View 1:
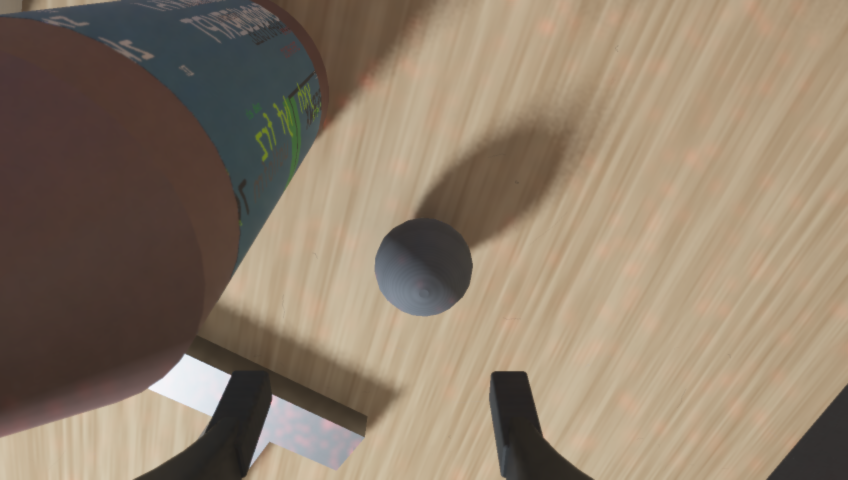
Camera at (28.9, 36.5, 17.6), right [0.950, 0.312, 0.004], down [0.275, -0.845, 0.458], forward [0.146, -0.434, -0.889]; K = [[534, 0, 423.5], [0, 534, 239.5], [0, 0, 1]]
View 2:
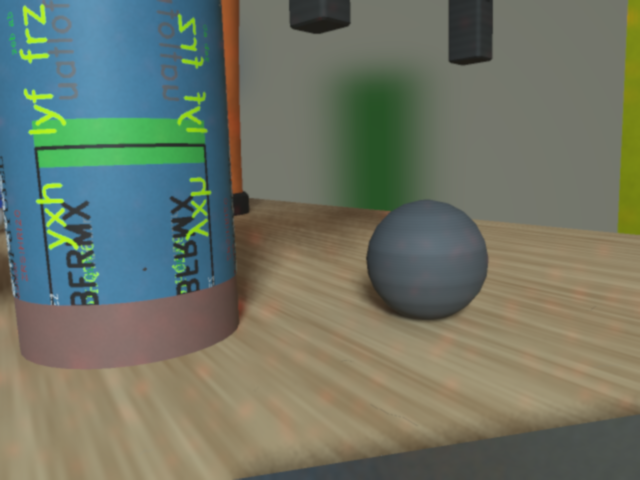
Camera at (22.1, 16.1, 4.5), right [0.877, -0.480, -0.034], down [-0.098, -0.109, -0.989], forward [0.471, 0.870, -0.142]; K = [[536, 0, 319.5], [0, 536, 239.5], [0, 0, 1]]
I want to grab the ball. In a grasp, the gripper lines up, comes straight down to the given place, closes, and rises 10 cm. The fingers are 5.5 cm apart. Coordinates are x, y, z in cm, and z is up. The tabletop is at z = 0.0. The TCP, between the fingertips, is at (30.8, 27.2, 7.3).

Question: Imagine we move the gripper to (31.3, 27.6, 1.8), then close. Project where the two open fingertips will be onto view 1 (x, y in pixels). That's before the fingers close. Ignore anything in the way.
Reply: (328, 269) and (489, 269)

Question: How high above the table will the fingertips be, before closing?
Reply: 1.8 cm

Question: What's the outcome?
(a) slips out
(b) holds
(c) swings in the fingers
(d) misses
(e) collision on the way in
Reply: b

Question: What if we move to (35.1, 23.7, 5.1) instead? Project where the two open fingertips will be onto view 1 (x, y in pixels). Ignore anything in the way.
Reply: (398, 448) and (565, 448)

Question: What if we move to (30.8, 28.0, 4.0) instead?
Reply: (302, 292) and (486, 292)
